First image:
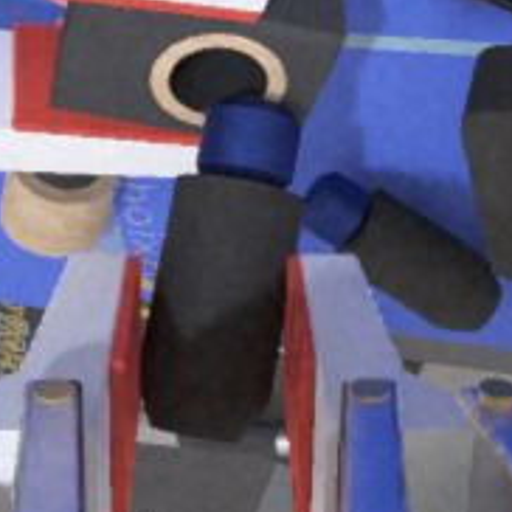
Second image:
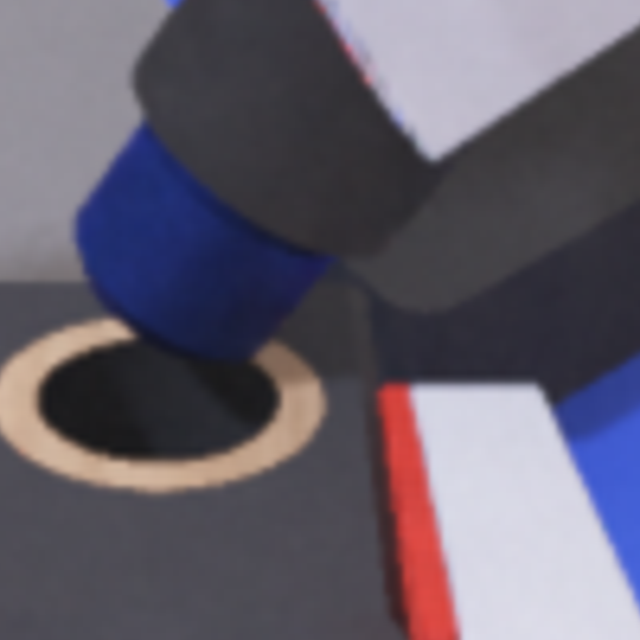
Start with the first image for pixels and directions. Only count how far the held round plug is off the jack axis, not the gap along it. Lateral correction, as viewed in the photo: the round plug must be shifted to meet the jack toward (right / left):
Left
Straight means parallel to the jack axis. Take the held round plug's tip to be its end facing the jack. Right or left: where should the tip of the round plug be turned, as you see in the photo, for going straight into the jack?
left
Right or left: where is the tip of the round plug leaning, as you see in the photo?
right
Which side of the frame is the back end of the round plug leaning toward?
Left
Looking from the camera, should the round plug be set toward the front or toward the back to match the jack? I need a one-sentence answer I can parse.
It should be set toward the front.
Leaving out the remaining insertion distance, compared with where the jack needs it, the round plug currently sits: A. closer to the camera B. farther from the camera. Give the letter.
B
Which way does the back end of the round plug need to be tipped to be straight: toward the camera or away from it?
The back end needs to be tipped toward the camera.
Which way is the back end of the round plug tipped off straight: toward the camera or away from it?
The back end is tipped away from the camera.
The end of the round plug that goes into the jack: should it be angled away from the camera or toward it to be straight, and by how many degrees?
Away from the camera, 29.8°
